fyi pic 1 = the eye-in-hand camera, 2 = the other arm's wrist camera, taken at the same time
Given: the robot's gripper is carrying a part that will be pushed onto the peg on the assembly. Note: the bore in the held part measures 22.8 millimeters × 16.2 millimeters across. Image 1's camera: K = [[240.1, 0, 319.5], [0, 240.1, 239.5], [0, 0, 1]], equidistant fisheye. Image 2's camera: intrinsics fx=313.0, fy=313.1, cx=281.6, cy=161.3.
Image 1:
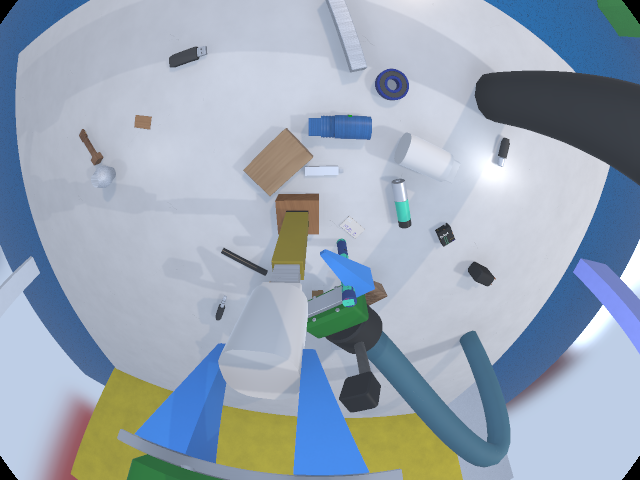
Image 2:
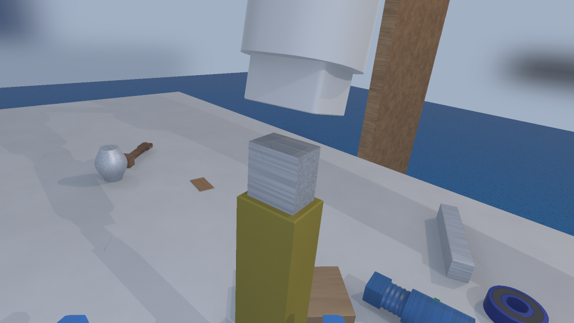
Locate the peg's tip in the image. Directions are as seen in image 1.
(284, 288)

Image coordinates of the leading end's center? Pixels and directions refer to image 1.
(282, 295)

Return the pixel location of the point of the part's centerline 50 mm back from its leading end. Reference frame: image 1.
(269, 342)

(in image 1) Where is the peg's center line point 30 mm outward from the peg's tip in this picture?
(279, 317)

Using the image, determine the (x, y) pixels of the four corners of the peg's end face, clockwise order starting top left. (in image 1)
(270, 281), (297, 281), (298, 295), (272, 294)

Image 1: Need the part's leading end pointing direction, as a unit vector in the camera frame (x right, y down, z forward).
[0.02, -0.32, 0.95]

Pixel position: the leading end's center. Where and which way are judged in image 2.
(294, 107)

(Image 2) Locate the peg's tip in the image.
(284, 143)

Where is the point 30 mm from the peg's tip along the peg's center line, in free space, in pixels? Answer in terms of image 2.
(291, 55)

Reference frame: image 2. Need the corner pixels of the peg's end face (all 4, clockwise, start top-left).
(248, 141), (273, 132), (320, 146), (298, 157)

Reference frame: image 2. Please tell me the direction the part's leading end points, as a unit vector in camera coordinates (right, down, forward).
[-0.17, 0.96, 0.23]

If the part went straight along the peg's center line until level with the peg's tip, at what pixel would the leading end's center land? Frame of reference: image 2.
(291, 141)

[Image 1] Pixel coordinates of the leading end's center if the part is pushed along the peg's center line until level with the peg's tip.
(284, 284)

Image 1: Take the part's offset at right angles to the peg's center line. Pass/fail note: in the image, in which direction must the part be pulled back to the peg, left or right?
Right

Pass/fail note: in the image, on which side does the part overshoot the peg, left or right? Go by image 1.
Left

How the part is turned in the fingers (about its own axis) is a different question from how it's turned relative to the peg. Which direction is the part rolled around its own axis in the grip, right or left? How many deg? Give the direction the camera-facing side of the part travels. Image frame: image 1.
Right, 0.1 degrees

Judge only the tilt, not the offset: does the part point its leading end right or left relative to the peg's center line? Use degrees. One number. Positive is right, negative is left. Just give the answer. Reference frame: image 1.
3.6

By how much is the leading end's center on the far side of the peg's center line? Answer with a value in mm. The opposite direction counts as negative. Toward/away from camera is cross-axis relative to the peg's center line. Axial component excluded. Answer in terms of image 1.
-4.0

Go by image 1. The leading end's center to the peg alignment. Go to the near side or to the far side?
Far side

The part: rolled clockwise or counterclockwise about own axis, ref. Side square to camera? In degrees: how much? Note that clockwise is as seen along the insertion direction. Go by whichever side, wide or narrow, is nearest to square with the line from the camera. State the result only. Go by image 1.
Counterclockwise, 17.9 degrees

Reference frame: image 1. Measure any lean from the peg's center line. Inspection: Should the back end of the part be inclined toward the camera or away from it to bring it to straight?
The back end should be inclined 11.2° away from the camera.

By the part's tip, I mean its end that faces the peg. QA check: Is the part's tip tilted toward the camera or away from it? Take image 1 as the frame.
The tip is tilted 11.2° away from the camera.

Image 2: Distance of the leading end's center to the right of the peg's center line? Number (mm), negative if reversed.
2.4

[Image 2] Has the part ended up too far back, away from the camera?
Yes

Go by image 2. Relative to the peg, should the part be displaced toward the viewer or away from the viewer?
Toward the viewer
